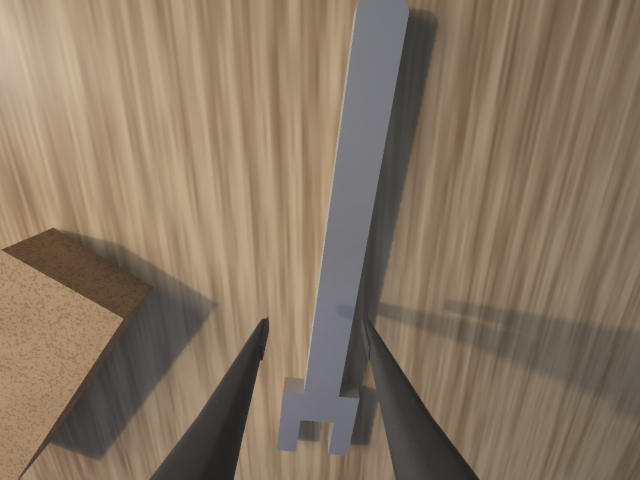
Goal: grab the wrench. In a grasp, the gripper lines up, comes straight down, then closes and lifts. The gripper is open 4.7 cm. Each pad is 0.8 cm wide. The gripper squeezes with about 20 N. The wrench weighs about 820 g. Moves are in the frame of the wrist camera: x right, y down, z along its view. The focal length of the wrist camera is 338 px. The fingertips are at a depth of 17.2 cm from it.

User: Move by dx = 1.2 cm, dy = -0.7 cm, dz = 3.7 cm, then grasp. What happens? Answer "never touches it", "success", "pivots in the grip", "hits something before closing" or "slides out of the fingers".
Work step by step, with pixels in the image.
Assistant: Open fingertips: (297, 298) and (373, 298)
Their height above the table: 0.8 cm
Way in: clear.
The fingers overlap it by 0.5 cm from their tips.
Width at the pads: 2.4 cm
Once gripped, the pads press on it about 5° from head-on.
Weight: about 820 g
Center of mass: (336, 293), 0.2 cm horizontally from the middle of where it's gripped
The pads can hold that.
Answer: success

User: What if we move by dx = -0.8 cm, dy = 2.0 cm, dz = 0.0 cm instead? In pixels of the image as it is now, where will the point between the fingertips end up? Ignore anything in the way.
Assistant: (300, 363)

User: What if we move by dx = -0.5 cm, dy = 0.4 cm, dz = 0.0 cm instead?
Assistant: (305, 331)
